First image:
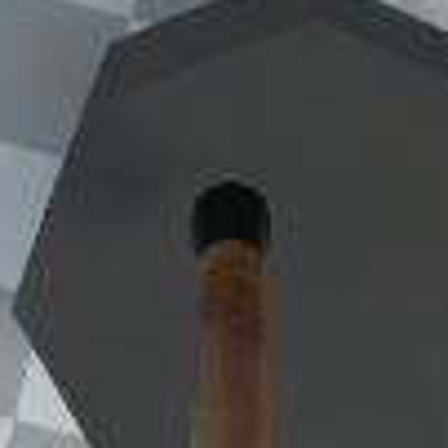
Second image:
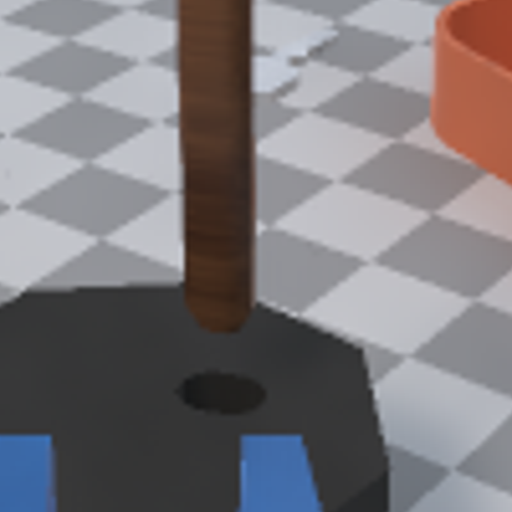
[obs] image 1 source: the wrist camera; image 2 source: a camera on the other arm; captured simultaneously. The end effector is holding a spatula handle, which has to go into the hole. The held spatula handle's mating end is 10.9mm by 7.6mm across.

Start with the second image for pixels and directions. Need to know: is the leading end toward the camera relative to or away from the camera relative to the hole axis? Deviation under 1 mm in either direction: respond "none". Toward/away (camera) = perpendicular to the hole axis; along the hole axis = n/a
none
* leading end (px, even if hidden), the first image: [230, 265]
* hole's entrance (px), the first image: [230, 228]
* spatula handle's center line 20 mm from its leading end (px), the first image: [230, 336]
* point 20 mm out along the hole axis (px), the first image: [230, 289]
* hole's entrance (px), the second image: [221, 392]
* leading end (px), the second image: [220, 325]
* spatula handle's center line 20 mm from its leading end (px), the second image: [218, 210]
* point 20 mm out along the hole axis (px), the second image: [220, 283]
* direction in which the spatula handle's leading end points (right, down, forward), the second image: [0.04, 0.78, 0.63]
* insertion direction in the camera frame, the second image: [0.04, 0.78, 0.63]
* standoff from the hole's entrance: 13 mm
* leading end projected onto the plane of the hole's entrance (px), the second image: [221, 392]
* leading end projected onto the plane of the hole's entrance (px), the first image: [230, 228]

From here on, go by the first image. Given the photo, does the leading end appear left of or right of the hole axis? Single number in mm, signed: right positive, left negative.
0
